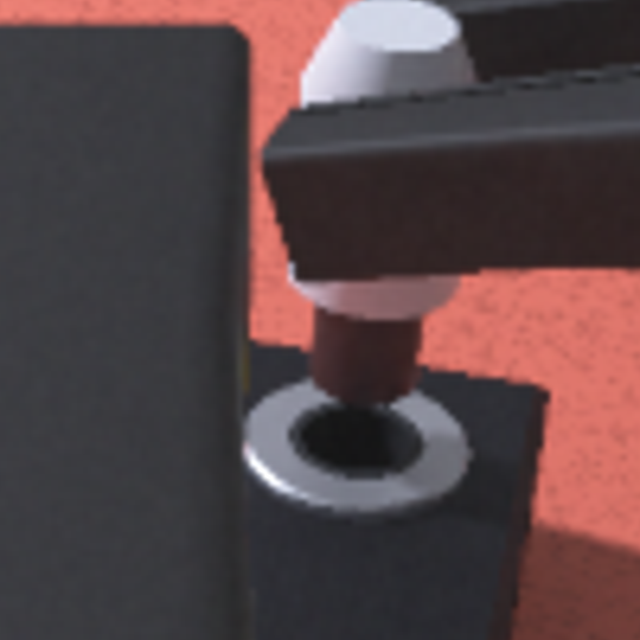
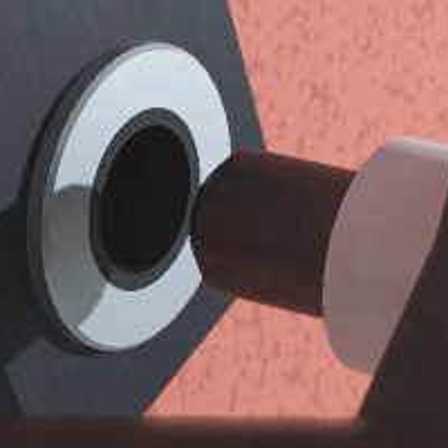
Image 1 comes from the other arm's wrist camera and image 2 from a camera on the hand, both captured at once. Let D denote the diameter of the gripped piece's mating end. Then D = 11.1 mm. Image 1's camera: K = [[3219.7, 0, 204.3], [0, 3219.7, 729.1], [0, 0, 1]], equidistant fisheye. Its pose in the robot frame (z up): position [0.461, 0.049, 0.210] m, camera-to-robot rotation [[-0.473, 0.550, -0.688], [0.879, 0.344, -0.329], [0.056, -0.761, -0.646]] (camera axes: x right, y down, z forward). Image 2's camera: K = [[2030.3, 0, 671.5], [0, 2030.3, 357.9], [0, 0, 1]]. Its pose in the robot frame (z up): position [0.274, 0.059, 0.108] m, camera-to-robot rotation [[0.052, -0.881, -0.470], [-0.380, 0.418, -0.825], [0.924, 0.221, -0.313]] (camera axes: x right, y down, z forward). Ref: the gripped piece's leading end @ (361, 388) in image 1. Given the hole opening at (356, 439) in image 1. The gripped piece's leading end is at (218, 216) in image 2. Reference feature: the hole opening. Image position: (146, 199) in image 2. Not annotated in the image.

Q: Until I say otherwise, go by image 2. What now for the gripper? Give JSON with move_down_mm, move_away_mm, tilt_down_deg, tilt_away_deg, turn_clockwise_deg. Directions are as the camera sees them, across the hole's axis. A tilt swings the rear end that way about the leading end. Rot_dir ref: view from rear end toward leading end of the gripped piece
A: {"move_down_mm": 0.0, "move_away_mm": 0.0, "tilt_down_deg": 0, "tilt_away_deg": 0, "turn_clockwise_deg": 0}
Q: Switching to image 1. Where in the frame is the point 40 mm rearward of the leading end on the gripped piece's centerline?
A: (396, 41)
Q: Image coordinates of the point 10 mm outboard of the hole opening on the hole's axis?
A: (364, 359)
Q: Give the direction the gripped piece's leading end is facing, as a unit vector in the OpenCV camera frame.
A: [-0.05, 0.76, 0.65]
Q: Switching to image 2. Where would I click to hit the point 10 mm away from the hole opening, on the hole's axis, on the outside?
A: (260, 226)
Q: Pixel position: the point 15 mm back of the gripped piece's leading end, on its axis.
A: (397, 258)
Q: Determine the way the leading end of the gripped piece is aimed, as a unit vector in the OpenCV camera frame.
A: [-0.92, -0.22, 0.31]
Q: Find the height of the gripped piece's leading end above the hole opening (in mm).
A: 6.4 mm
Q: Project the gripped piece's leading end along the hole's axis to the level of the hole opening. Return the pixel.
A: (145, 199)
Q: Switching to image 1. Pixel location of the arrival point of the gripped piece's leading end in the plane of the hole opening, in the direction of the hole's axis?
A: (356, 439)
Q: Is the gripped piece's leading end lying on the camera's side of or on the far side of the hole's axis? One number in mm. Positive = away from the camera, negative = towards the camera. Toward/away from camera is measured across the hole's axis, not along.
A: 0.0
